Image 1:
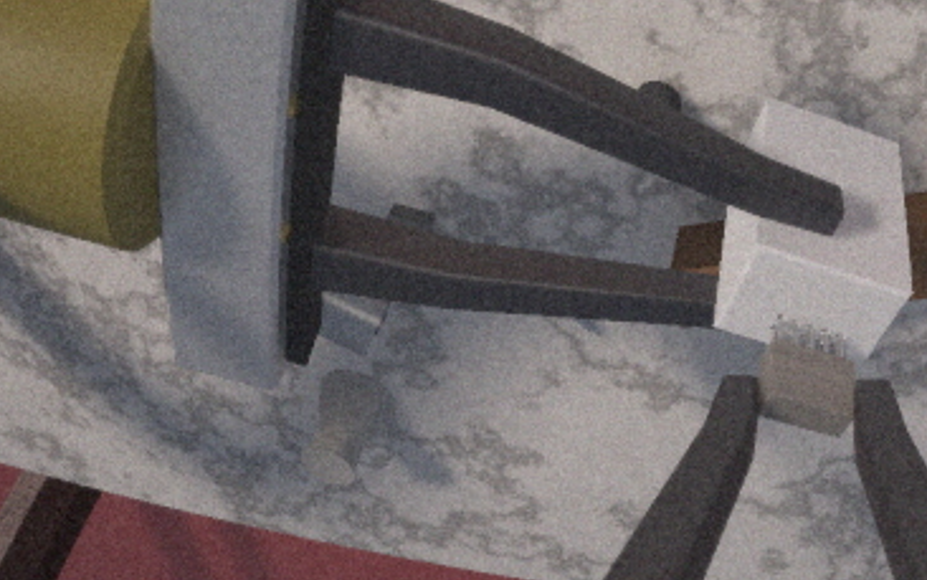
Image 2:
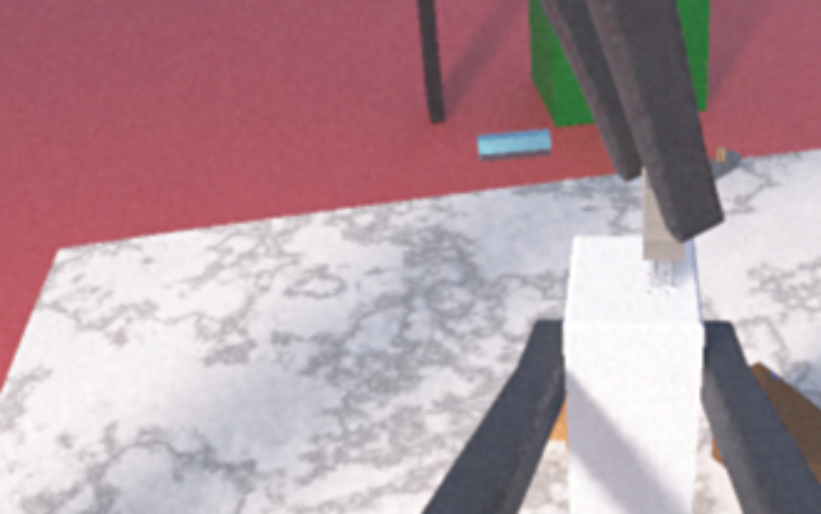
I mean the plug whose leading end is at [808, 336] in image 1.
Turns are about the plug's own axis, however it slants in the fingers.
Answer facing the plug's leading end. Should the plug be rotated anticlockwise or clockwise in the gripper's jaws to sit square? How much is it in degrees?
22° clockwise
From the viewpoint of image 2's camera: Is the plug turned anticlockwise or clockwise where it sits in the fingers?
Clockwise
